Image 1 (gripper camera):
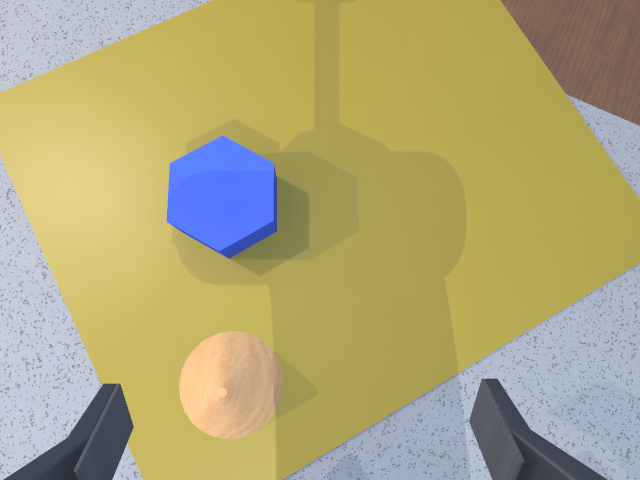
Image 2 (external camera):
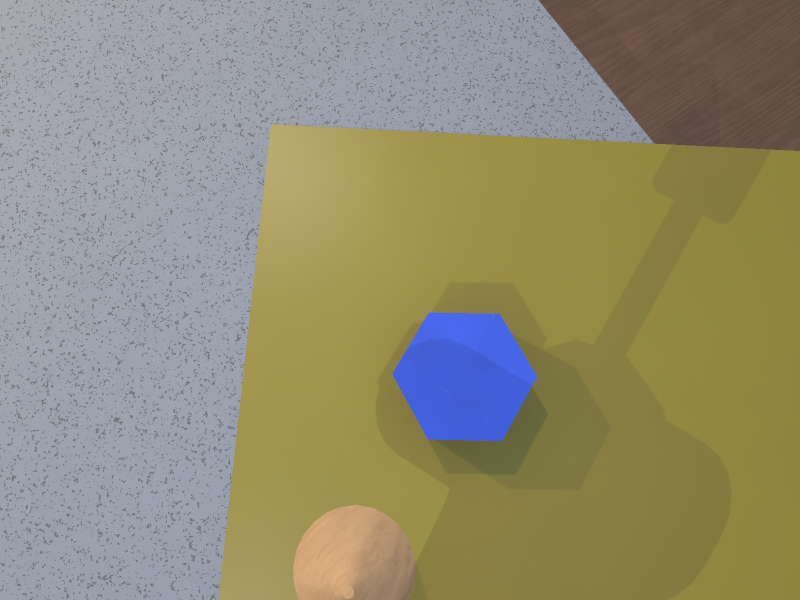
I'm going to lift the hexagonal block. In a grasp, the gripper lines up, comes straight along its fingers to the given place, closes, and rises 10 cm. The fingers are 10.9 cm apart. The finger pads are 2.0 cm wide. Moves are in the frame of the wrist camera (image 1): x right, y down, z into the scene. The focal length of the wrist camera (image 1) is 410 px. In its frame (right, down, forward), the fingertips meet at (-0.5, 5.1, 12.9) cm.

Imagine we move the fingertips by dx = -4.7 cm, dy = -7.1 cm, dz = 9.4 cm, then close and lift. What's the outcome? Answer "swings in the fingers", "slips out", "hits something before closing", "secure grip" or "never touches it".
secure grip
